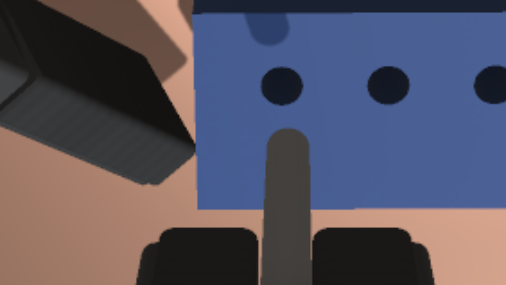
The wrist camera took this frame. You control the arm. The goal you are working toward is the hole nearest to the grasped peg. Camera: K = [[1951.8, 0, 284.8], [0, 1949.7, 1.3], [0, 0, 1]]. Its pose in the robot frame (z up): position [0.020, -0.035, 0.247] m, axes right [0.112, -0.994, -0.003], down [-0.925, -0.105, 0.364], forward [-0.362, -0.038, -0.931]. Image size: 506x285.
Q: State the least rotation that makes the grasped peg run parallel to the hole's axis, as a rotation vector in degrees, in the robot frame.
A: [1, -6, 0]
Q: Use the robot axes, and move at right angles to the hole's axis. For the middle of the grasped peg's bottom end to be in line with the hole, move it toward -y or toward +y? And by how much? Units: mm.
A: +y, 0.6 mm
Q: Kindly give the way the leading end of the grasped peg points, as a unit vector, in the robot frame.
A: [-0.11, -0.02, -0.99]
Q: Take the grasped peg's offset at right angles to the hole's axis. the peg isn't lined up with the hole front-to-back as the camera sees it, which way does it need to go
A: back, away from the camera
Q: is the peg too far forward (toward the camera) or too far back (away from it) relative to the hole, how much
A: too far forward, 2.8 mm
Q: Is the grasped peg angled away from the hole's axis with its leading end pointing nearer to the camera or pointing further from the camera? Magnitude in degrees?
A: further, 6.5°
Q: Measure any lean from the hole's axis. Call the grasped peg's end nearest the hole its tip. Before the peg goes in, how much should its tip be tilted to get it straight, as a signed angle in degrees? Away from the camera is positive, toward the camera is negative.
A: -6.5°
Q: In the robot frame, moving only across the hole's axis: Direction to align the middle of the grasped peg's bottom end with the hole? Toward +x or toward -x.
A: -x
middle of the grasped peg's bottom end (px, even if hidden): [288, 146]
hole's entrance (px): [281, 86]
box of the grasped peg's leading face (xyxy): [271, 131, 304, 161]
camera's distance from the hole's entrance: 26.6 cm
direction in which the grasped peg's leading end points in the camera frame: [0.01, -0.26, 0.97]
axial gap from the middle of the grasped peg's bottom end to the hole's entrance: 24.8 mm
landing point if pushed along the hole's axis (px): [288, 67]
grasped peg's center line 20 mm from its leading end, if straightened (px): [287, 222]
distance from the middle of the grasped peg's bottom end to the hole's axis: 2.9 mm
